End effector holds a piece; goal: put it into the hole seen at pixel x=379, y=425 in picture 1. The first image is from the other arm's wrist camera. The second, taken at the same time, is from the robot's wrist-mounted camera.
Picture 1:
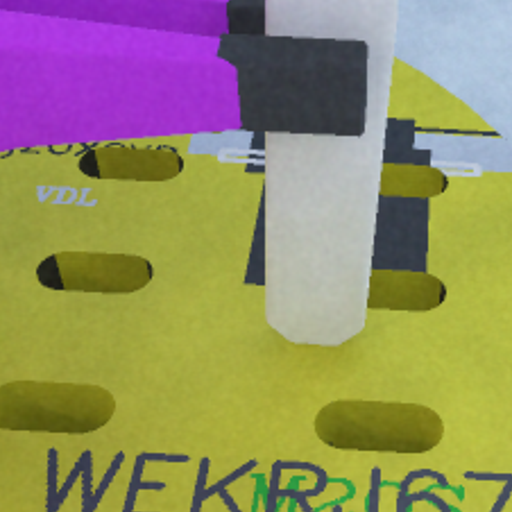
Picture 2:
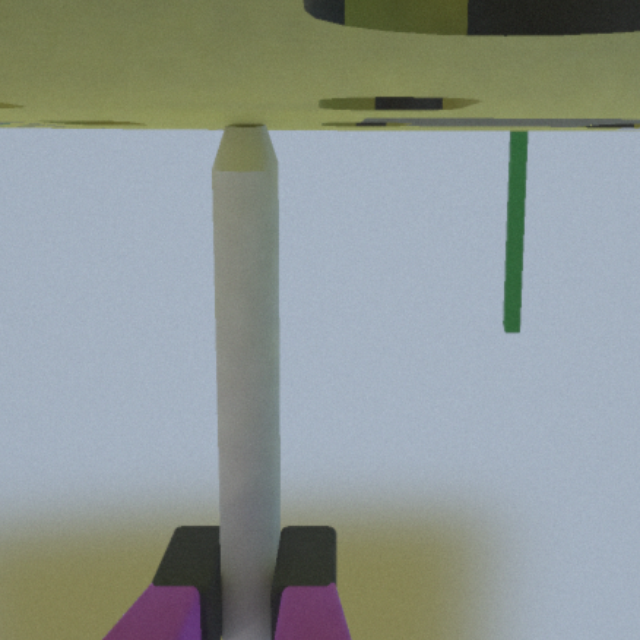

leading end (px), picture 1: [314, 336]
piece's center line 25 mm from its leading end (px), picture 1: [320, 217]
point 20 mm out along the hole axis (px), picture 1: [383, 334]
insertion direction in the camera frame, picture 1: [-0.04, 0.63, 0.77]
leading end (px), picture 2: [246, 125]
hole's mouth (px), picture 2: [96, 123]
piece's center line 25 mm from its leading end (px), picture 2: [249, 364]
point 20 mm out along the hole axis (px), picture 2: [103, 300]
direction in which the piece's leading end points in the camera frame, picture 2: [0.01, -0.97, -0.26]
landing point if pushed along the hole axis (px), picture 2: [246, 121]
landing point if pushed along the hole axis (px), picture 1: [314, 338]
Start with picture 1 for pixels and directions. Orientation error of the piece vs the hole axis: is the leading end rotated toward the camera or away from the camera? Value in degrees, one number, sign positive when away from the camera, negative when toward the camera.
0
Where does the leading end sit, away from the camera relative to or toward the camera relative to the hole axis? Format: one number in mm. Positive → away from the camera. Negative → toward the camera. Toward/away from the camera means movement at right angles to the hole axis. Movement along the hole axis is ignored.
+18.4
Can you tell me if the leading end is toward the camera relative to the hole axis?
no
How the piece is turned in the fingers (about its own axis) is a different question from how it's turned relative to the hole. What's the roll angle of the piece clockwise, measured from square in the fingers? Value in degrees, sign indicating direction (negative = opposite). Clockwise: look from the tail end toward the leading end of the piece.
0
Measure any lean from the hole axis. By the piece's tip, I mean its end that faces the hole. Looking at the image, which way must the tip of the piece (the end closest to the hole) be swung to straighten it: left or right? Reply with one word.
right
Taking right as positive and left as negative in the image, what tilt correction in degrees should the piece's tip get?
3°
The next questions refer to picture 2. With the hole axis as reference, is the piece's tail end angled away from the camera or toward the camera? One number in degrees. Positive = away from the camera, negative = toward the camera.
+3
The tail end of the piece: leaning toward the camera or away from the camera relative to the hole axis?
away
